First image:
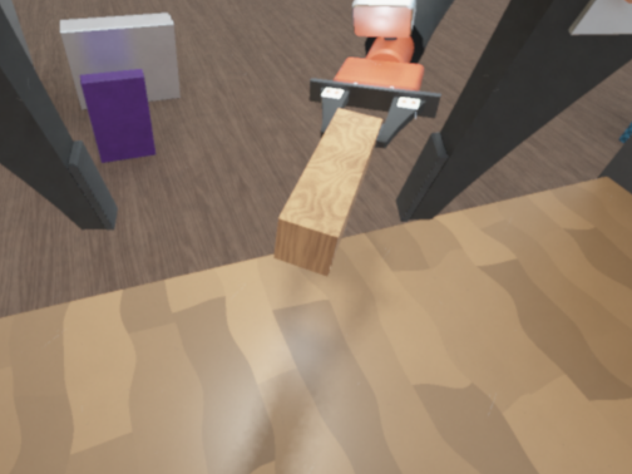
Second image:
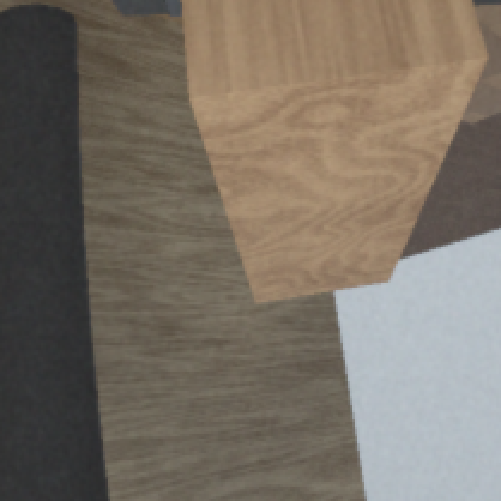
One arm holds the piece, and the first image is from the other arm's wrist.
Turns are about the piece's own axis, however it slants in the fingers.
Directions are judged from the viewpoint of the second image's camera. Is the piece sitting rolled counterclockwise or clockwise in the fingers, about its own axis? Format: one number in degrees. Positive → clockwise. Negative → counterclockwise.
-7

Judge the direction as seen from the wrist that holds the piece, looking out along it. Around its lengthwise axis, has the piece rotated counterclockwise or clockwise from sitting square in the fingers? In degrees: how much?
Counterclockwise, 7°

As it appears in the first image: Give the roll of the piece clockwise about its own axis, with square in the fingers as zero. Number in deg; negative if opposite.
7
